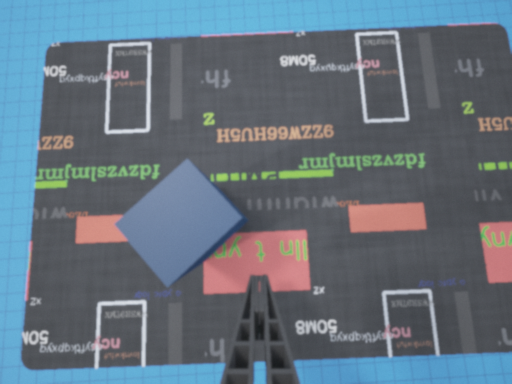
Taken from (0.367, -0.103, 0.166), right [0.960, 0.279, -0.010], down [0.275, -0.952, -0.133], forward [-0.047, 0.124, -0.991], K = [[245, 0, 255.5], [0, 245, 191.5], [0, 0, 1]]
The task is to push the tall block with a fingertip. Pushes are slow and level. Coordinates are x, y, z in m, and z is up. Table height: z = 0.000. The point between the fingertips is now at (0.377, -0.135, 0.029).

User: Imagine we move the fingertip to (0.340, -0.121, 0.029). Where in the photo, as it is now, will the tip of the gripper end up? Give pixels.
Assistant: (201, 243)

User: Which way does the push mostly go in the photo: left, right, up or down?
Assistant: left

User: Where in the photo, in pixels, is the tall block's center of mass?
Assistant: (197, 221)

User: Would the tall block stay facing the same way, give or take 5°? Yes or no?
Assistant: No
